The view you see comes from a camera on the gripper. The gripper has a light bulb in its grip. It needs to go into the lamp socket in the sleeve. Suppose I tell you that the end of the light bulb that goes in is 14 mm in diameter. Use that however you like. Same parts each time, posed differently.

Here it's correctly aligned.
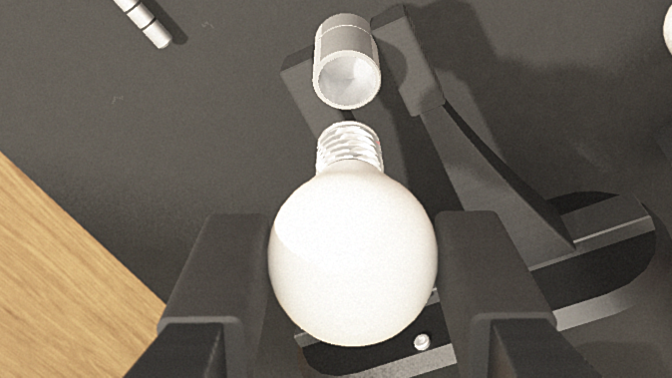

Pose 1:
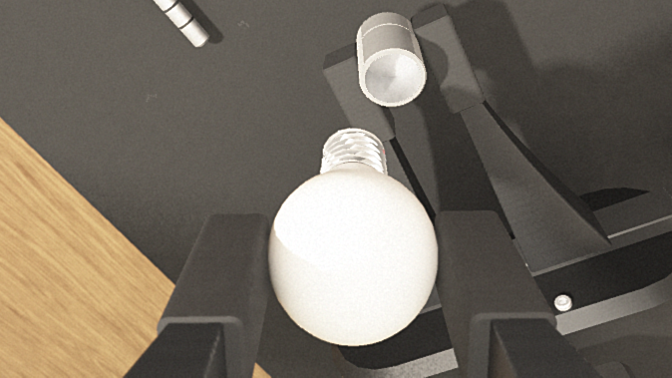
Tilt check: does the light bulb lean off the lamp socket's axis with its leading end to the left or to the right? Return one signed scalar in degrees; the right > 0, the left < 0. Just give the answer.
+2
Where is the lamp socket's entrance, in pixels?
x=392, y=78
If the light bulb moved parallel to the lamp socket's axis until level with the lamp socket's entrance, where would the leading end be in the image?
x=351, y=83
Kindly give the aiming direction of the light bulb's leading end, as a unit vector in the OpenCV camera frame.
[0.03, -0.44, 0.90]

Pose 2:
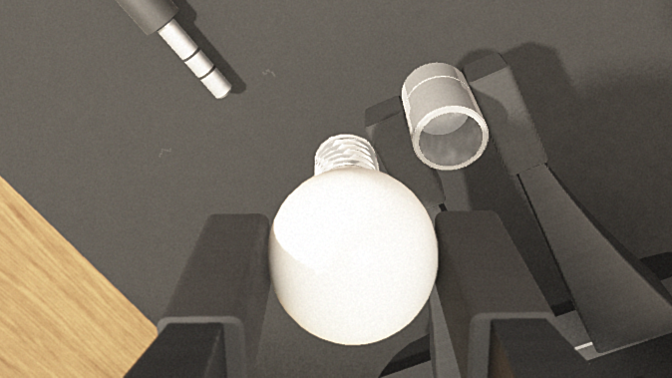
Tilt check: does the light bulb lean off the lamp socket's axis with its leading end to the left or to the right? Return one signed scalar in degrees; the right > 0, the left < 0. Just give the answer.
-2
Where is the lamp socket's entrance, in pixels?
x=450, y=139
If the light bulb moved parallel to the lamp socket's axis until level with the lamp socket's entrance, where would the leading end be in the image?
x=345, y=142
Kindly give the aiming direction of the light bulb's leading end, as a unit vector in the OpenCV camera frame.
[-0.03, -0.39, 0.92]

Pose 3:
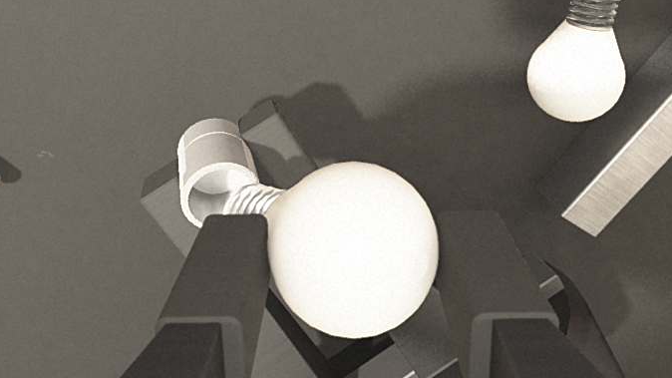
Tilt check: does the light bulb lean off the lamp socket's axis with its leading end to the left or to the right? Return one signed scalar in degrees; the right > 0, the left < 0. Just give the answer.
-31
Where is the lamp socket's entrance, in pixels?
x=222, y=198
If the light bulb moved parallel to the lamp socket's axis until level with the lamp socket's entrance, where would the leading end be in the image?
x=242, y=193
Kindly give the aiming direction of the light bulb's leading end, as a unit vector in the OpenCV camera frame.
[-0.70, -0.01, 0.71]

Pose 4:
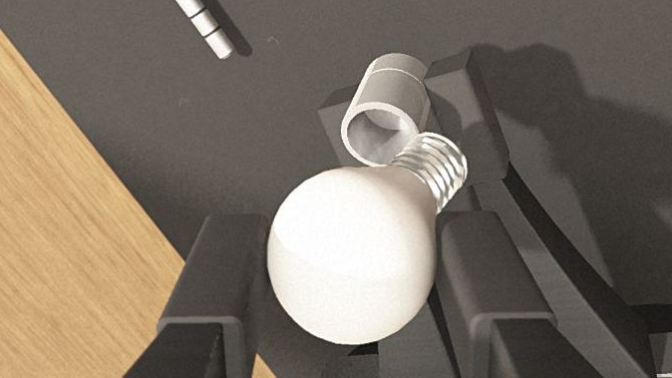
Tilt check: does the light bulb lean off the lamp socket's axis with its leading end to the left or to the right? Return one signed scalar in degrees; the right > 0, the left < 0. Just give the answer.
+21
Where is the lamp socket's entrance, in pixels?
x=379, y=137
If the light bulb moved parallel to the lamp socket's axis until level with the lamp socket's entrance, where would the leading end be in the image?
x=441, y=149
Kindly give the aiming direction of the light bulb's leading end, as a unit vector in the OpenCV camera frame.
[0.60, -0.42, 0.68]

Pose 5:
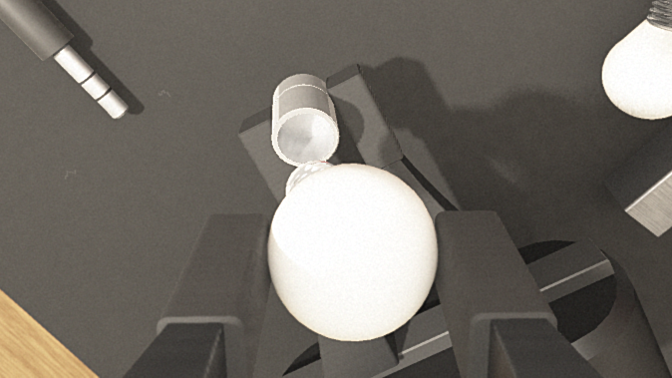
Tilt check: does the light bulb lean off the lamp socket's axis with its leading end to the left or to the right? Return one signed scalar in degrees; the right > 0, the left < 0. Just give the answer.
-10
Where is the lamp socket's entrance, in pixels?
x=305, y=138
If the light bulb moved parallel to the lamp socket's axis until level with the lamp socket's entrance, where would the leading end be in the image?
x=310, y=136
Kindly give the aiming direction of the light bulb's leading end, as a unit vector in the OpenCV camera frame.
[-0.24, -0.16, 0.96]

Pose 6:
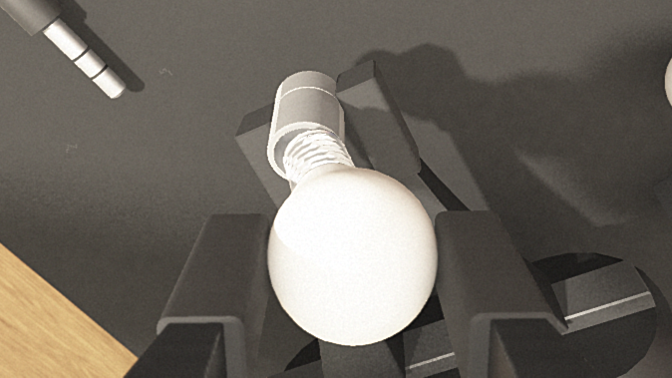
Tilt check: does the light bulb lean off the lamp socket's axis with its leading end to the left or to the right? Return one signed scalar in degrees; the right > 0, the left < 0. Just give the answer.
-14
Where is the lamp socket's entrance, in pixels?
x=306, y=154
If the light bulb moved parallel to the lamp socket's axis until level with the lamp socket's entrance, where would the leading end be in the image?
x=314, y=142
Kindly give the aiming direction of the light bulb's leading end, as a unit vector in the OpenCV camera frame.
[-0.25, -0.44, 0.86]

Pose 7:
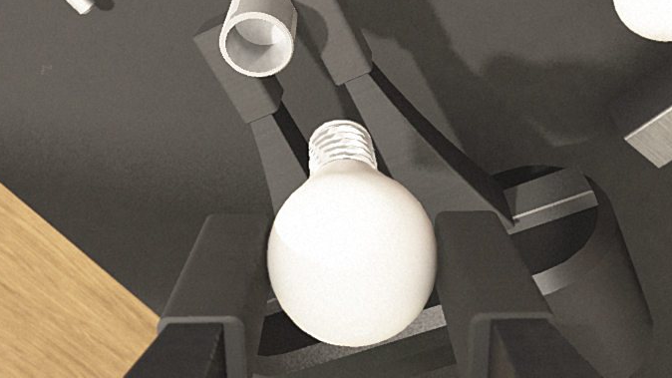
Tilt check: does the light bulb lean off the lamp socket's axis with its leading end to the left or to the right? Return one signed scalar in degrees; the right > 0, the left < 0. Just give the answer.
-3
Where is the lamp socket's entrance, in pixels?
x=256, y=46
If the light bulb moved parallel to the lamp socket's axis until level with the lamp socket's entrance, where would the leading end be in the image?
x=339, y=86
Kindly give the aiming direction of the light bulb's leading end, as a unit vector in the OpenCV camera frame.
[-0.06, -0.52, 0.85]
